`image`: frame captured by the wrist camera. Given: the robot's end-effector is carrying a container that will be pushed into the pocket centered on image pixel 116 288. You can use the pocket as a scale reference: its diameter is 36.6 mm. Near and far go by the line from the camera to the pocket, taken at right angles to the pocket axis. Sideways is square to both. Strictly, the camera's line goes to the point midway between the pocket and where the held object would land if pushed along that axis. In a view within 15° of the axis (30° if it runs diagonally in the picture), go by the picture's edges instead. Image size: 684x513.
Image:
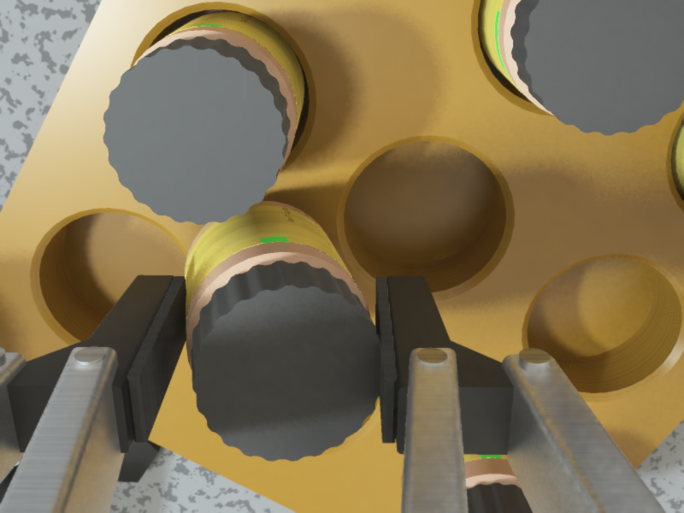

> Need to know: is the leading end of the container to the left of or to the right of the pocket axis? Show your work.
Leading end at (261, 270), pocket at (116, 288)
Gap along the axis ≈ 5.8 mm
Pushed straight in, it lands at (263, 260)
Its miss has a component of 122.7 px right
Scale that way ≈ 4.41 px/mm
Offset = 122.7 / 4.41 = 27.8 mm
So: Right
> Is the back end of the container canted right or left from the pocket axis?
Right
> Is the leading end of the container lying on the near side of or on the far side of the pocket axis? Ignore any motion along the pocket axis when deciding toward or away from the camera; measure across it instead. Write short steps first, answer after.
Leading end at (261, 270), pocket at (116, 288)
Gap along the axis ≈ 5.8 mm
Pushed straight in, it lands at (263, 260)
Its miss has a component of 84.4 px to the near side
Scale that way ≈ 3.9 px/mm
Offset = 84.4 / 3.9 = 21.6 mm
So: Near side
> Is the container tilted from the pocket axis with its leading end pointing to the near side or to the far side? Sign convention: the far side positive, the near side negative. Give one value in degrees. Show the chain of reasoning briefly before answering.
Leading end at (261, 270)
50 mm back along its center line: (290, 373)
If it were straight, that would be at (229, 396)
The difference has a component of 40.6 px to the near side
At about 5.33 px/mm, that's 40.6 / 5.33 = 7.6 mm
Its back end leans asin(7.6 / 50) = 9° that way, so its leading end points to the far side
So: 9
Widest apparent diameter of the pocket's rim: 161 px
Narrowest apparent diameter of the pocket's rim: 137 px
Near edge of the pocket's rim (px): (143, 222)
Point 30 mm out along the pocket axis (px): (74, 353)
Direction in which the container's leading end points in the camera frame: [-0.19, -0.32, 0.93]
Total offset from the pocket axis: 35.3 mm
